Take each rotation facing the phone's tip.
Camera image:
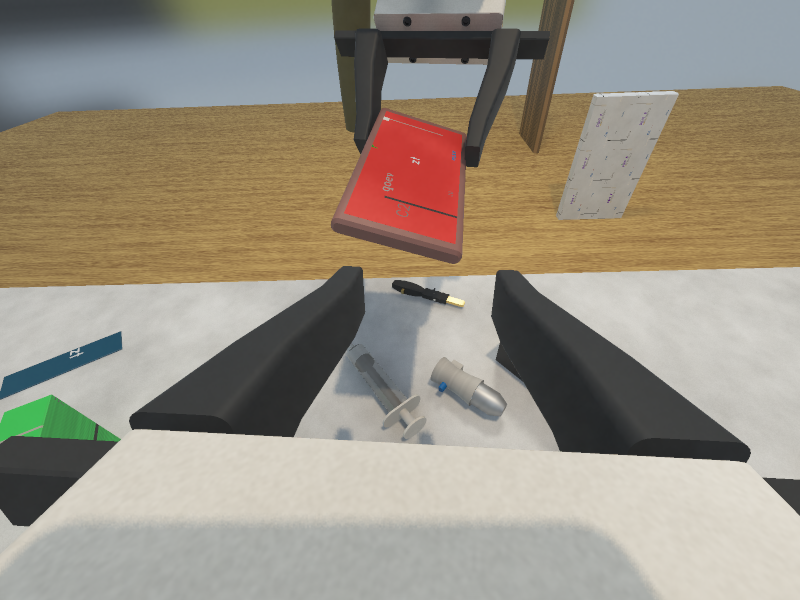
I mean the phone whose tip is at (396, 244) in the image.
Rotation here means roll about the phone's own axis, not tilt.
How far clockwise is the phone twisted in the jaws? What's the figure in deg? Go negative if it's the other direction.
17

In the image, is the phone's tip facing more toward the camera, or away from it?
toward

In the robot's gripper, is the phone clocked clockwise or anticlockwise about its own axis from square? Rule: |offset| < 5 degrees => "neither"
clockwise
